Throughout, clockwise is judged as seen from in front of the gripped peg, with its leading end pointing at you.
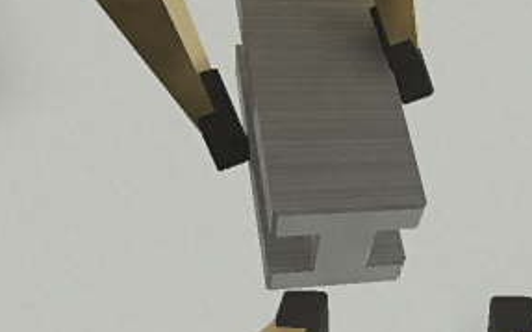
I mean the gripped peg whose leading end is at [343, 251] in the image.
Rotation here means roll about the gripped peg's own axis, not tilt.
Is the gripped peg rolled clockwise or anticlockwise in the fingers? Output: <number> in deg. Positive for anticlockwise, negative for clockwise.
-29
